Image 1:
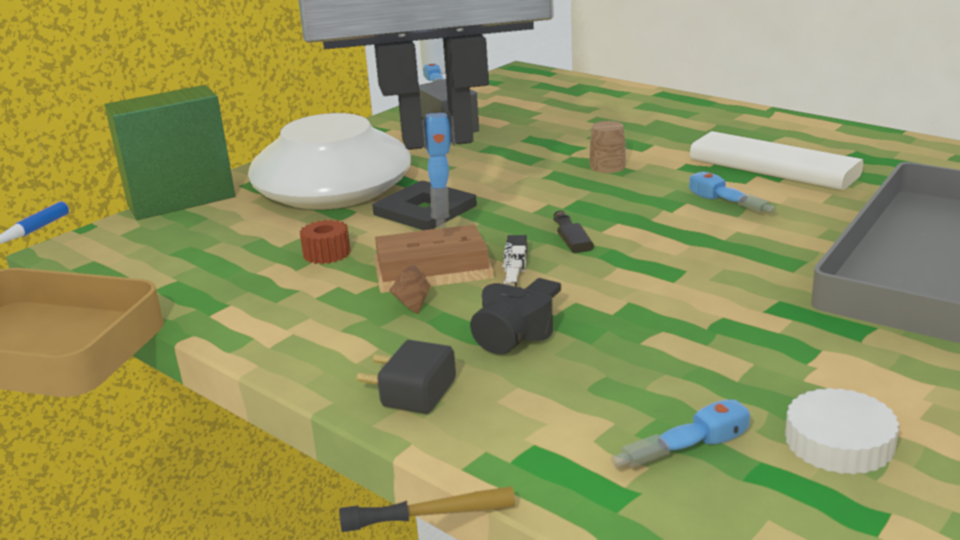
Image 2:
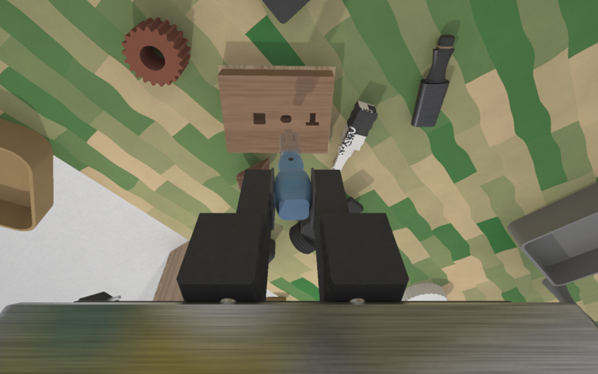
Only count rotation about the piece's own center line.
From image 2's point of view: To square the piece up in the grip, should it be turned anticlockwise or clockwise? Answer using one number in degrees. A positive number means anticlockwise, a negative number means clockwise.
0.0
